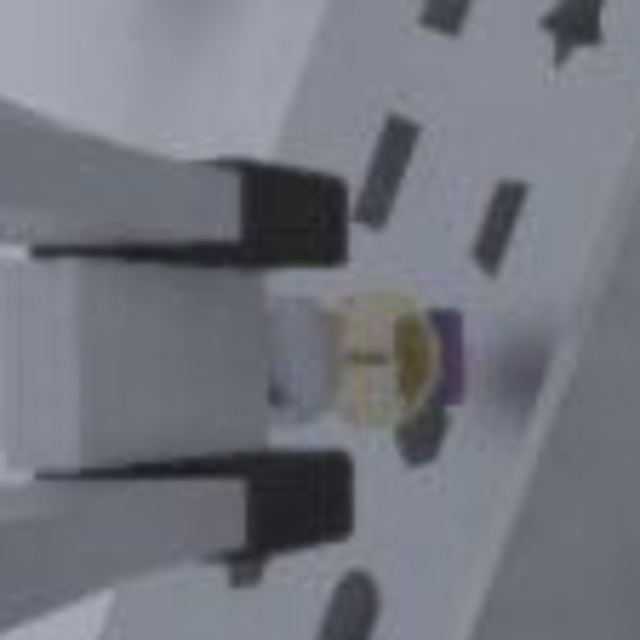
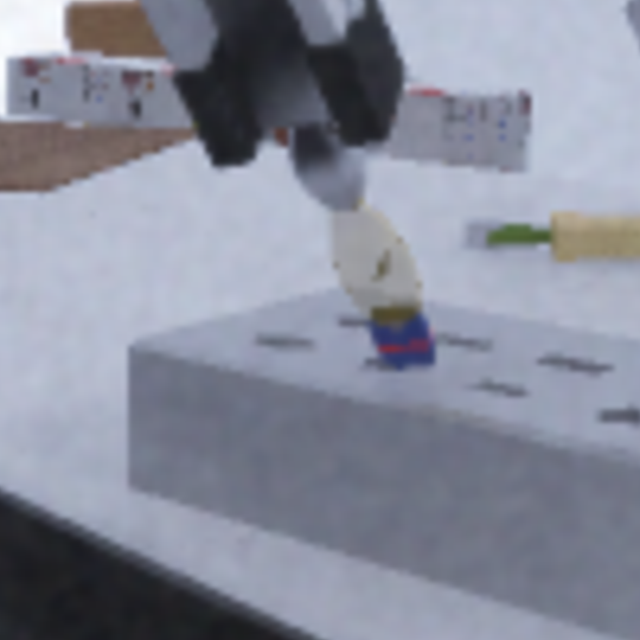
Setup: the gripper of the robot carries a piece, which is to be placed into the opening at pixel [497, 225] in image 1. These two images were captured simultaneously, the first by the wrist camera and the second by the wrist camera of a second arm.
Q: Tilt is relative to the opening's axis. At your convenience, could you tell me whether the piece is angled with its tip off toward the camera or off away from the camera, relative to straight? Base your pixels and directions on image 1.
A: Away
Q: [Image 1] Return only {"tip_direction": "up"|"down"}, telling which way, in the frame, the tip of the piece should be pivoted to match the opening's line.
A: {"tip_direction": "down"}
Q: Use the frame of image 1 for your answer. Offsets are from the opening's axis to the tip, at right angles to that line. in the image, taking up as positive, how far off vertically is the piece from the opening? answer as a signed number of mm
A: -11.4 mm
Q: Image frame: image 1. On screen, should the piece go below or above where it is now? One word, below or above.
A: above
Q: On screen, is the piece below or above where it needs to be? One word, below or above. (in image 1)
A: below
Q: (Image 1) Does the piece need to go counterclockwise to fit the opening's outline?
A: No
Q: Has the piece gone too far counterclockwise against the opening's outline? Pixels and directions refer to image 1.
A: Yes
